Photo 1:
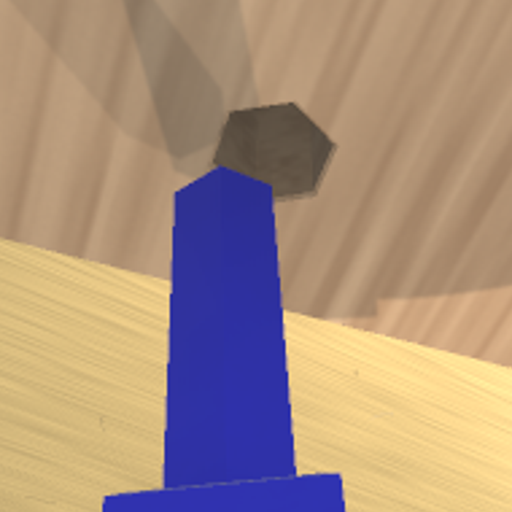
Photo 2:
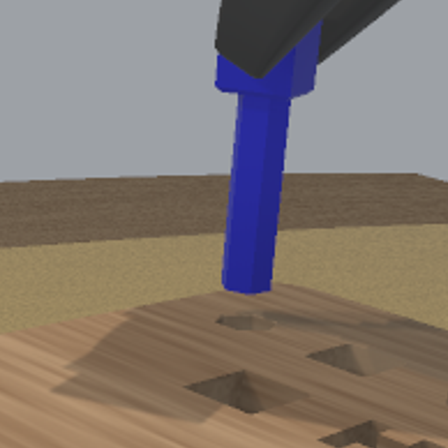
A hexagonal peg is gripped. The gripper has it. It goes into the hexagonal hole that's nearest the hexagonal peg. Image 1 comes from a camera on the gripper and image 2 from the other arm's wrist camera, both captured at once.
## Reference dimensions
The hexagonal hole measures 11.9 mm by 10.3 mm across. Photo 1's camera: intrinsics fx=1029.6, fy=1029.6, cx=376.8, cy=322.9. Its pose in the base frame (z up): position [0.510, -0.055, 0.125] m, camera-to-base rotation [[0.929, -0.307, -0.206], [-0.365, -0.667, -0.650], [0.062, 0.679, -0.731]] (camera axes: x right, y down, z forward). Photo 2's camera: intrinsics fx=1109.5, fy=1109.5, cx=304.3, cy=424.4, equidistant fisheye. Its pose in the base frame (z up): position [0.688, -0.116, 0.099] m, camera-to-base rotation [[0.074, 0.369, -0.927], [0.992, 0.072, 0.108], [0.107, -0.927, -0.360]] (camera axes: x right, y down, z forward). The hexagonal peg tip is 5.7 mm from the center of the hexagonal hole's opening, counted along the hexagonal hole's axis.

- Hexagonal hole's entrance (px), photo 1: (272, 155)
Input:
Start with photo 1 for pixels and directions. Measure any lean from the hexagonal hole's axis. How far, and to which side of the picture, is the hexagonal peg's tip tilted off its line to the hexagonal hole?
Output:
3° to the left
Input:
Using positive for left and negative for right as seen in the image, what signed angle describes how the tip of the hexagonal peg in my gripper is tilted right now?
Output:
3°
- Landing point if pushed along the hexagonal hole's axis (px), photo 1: (228, 176)
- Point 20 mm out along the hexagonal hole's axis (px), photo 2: (256, 219)
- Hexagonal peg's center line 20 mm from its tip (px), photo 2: (255, 186)
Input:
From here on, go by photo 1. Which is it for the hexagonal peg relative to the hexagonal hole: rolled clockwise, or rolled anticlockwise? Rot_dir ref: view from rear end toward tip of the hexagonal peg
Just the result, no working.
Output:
Anticlockwise
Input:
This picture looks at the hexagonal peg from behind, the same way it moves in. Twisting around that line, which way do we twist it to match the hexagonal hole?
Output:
Clockwise.
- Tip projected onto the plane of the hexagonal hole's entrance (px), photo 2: (243, 314)
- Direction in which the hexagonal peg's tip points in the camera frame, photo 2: [-0.11, 0.90, 0.42]
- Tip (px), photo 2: (245, 286)
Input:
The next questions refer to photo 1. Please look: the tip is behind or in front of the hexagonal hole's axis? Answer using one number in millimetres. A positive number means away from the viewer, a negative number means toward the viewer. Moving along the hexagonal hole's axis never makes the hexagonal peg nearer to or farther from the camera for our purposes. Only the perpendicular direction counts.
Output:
3
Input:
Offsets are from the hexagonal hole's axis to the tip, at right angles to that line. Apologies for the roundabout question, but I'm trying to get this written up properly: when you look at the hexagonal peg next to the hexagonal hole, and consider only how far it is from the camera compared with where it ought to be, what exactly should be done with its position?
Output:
Move it closer to the camera
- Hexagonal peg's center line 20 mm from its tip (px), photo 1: (229, 358)
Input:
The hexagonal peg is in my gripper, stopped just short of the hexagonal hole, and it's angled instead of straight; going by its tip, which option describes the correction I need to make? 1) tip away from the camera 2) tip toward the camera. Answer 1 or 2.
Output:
2
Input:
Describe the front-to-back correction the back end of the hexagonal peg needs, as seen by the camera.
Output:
Leaning away from the camera
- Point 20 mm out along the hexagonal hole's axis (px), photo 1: (269, 291)
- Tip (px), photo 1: (226, 211)
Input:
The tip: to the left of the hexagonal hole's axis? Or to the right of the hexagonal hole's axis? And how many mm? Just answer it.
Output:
4 mm left
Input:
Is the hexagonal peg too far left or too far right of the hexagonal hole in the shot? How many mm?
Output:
Left, 4 mm
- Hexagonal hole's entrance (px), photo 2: (246, 321)
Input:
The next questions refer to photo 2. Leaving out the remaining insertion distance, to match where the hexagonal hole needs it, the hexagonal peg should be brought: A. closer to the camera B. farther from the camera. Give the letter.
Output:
A
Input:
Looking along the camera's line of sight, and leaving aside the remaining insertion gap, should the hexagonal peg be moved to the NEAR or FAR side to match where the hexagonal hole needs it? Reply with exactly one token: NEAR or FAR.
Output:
NEAR
